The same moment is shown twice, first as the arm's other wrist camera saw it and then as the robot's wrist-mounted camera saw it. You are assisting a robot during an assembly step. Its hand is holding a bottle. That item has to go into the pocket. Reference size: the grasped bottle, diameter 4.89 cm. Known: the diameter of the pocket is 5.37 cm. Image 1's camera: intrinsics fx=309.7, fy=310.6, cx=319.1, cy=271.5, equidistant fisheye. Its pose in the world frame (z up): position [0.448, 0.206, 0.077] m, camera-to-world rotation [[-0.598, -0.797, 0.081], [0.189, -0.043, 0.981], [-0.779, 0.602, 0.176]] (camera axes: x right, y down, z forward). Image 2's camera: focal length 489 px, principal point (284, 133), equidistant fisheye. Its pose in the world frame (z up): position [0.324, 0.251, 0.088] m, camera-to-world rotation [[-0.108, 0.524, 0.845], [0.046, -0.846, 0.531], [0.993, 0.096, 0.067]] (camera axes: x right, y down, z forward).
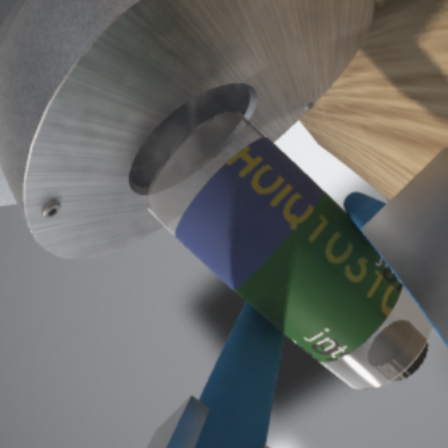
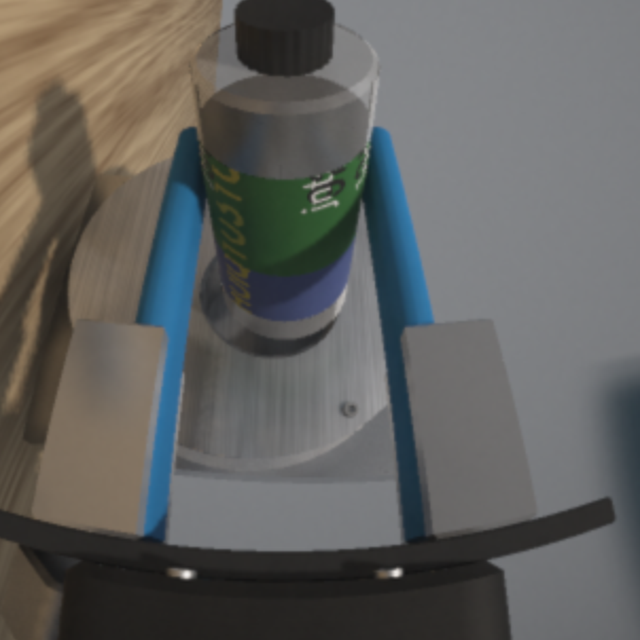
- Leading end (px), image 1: (192, 160)
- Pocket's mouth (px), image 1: (195, 142)
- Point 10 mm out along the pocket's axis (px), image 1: (210, 161)
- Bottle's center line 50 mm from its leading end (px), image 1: (289, 250)
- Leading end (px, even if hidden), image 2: (284, 288)
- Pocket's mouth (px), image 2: (270, 293)
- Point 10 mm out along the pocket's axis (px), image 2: (272, 281)
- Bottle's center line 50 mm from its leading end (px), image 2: (284, 204)
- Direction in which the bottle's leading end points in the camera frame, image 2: [0.00, 0.78, 0.63]
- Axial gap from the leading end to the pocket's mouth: 4.4 mm
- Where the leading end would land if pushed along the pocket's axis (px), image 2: (283, 293)
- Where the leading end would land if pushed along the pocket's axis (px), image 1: (186, 152)
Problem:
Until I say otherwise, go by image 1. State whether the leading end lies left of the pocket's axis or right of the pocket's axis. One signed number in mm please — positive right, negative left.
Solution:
-5.0
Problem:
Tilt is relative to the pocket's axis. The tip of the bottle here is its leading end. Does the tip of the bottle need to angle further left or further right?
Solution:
Further right
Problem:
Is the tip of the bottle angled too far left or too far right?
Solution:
Too far left
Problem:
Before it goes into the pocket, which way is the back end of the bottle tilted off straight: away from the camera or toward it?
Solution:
The back end is tilted 3° away from the camera.
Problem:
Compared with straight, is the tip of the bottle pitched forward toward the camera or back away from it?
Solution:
The tip is pitched forward toward the camera.
